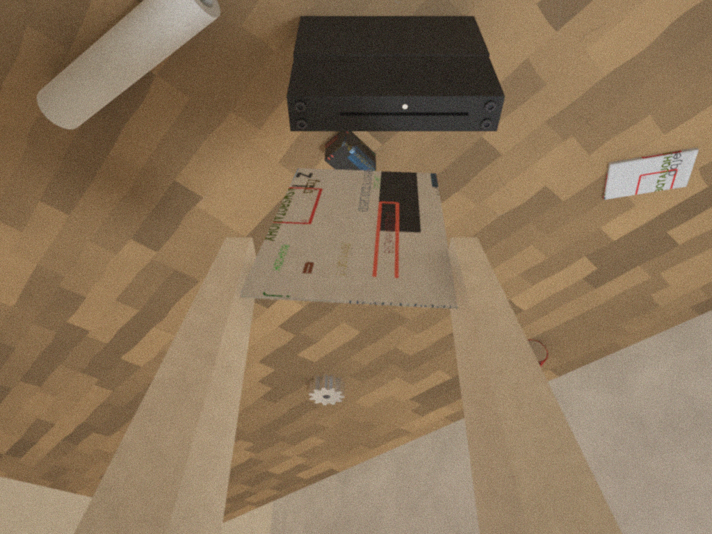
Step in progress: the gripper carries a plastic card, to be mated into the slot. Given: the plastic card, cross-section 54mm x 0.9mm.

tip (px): (366, 171)
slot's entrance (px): (404, 114)
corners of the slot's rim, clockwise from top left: (341, 112), (467, 112), (466, 115), (341, 115)
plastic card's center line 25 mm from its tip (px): (362, 198)
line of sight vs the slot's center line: 30.6 degrees
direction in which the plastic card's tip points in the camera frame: [0.07, -0.53, 0.84]
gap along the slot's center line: 32.0 mm
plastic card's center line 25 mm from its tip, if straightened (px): (367, 213)
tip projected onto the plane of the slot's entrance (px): (365, 127)
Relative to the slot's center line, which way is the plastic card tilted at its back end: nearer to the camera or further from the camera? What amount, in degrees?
nearer, 15.1 degrees
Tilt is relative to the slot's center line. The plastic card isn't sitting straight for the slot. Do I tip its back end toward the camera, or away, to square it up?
Away
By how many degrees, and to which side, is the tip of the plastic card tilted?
2.7° to the right
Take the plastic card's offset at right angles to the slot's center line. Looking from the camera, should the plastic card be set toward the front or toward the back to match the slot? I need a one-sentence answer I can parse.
It should be set toward the front.
